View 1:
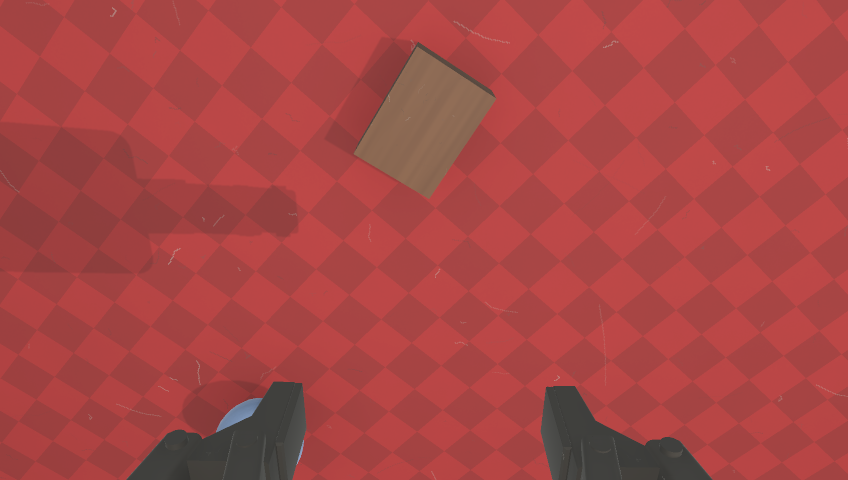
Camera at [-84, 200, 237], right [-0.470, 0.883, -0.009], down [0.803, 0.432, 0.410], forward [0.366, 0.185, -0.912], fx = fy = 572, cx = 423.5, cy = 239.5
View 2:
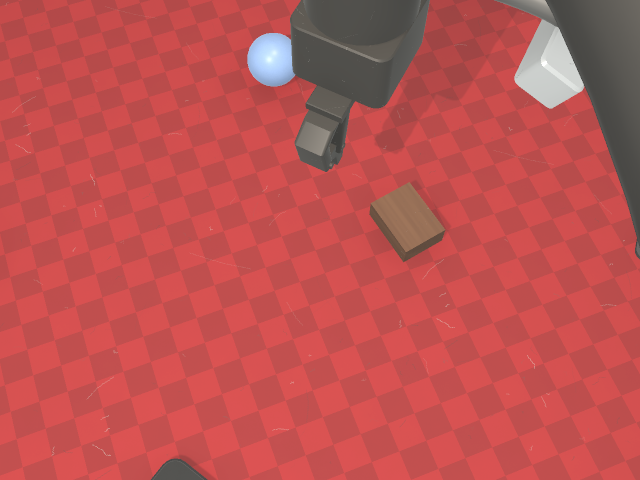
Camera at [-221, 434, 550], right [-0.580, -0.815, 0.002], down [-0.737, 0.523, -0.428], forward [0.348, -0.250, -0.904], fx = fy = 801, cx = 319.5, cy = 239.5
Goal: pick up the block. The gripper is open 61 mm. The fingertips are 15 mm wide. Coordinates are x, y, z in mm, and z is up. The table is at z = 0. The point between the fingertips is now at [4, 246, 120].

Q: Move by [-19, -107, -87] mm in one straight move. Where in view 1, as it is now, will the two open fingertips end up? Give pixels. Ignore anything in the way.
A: [91, 83] and [266, 85]

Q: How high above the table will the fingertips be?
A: 34 mm

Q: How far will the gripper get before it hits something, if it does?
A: All the way
